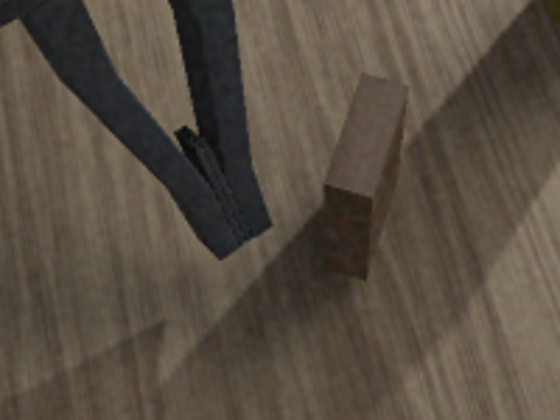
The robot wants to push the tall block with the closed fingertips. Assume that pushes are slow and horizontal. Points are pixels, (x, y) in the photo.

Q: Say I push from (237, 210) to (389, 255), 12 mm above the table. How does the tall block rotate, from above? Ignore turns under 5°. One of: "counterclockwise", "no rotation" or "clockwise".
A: counterclockwise
